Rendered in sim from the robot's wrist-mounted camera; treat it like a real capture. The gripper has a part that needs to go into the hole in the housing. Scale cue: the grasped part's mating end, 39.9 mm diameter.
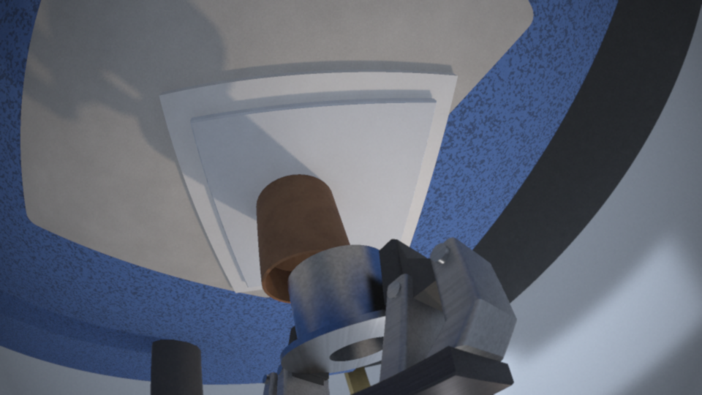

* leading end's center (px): (339, 277)
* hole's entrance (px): (310, 280)
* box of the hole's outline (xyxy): [265, 252, 354, 302]
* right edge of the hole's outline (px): (355, 269)
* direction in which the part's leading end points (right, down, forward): [-0.27, -0.65, 0.71]
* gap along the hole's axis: 10 mm
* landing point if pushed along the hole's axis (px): (333, 257)
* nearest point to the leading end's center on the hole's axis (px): (315, 299)
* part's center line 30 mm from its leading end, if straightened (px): (361, 349)

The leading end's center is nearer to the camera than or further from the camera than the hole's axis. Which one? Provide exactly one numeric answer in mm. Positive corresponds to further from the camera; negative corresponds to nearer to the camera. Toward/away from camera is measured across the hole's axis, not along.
-13

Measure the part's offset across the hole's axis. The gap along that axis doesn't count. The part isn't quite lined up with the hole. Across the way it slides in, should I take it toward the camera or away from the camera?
away
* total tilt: 0 degrees
